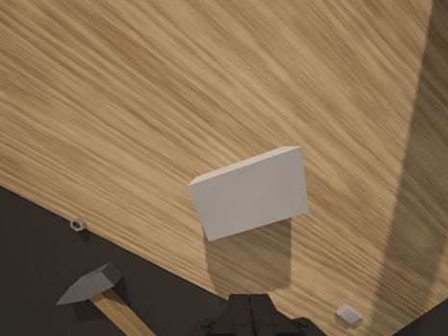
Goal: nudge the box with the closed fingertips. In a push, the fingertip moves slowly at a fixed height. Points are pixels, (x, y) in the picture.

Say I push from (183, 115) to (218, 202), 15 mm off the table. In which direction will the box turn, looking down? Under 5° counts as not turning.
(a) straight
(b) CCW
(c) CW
b
